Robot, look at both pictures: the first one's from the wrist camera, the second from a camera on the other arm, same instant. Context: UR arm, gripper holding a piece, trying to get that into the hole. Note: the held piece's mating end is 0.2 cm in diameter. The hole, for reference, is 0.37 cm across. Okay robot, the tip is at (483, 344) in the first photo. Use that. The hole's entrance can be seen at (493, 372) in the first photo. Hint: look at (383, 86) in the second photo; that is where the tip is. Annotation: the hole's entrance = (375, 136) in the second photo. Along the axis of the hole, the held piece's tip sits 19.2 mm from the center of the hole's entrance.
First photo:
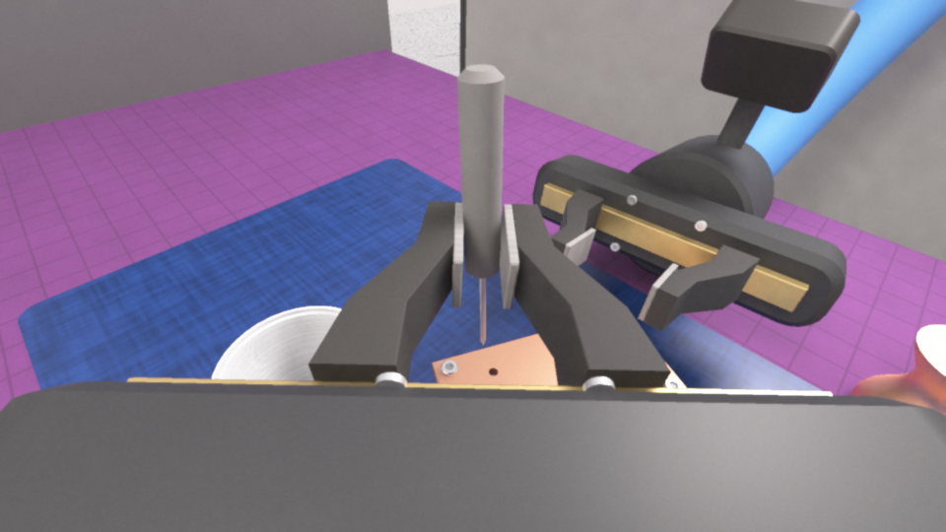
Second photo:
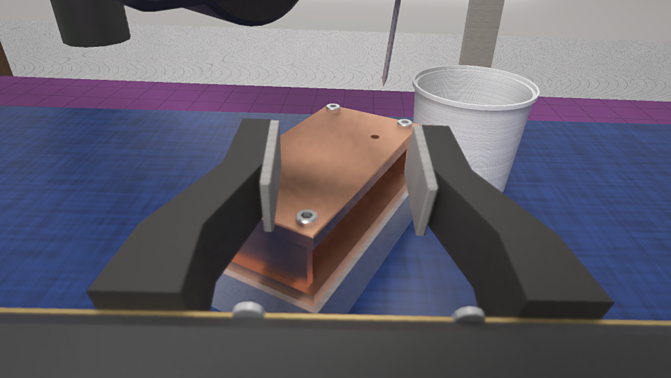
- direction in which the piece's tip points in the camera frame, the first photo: [0.02, 0.79, 0.61]
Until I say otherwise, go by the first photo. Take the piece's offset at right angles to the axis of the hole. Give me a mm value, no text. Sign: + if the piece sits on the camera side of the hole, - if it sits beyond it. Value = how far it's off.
2.4
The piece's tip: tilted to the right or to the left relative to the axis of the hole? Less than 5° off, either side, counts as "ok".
ok
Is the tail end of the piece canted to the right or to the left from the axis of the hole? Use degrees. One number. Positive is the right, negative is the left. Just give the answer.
-3
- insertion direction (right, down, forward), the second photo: [-0.02, 0.85, 0.53]
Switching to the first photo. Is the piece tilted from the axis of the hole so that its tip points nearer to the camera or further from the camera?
nearer
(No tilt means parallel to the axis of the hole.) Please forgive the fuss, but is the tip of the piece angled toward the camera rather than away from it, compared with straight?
Yes
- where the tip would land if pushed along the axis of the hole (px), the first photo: (480, 376)
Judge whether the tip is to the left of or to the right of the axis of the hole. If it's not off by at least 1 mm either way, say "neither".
left
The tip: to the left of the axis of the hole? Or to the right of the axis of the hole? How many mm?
left, 4.6 mm
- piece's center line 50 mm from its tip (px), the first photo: (482, 222)
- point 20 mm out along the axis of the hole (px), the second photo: (378, 88)
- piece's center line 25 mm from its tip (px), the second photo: (395, 18)
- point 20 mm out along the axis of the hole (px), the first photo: (496, 339)
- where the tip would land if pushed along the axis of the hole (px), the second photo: (379, 132)
